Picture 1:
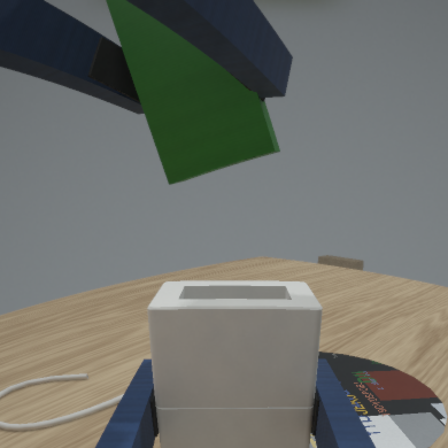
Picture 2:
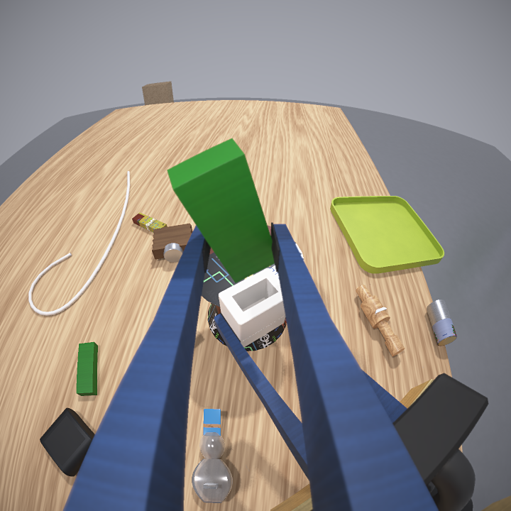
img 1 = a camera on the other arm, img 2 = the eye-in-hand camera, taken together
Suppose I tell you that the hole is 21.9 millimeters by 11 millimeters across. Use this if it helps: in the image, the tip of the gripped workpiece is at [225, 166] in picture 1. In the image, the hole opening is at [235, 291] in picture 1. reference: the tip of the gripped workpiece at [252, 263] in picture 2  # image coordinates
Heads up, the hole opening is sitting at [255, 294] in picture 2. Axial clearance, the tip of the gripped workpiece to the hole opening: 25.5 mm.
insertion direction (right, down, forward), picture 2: [-0.03, 0.66, 0.75]
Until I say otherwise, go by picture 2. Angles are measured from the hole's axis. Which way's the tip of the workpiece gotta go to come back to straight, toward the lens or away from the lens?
Toward
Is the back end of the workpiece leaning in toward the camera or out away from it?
toward
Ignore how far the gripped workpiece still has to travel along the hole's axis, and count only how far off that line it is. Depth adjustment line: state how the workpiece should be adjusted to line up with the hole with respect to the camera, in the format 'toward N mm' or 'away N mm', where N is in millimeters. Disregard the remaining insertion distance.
away 0.9 mm
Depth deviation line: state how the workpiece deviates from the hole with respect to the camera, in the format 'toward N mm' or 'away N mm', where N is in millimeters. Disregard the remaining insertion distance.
toward 0.9 mm
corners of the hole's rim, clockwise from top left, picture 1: [184, 286], [285, 286], [291, 299], [178, 299]
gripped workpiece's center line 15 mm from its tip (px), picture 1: [202, 96]
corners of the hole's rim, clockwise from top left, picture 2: [231, 296], [266, 277], [278, 291], [243, 312]
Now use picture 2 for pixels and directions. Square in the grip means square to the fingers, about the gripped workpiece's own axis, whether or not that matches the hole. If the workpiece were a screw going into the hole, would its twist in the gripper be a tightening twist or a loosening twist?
It would be a loosening twist of 22 degrees.
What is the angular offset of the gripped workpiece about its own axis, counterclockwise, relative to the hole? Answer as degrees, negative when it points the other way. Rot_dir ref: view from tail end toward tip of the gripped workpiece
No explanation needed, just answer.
-11
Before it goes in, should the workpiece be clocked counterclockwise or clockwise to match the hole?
counterclockwise
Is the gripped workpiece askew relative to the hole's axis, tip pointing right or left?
right
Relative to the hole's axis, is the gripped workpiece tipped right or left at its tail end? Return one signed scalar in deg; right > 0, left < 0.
-14
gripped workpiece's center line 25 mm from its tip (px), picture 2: [237, 231]
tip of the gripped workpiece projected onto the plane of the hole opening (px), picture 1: [224, 291]
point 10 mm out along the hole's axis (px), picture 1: [235, 243]
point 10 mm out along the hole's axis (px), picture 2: [255, 282]
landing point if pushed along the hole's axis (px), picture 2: [251, 295]
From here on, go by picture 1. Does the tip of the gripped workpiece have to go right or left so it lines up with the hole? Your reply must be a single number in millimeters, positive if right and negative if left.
2.1
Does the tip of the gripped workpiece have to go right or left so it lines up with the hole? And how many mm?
2.1 mm right
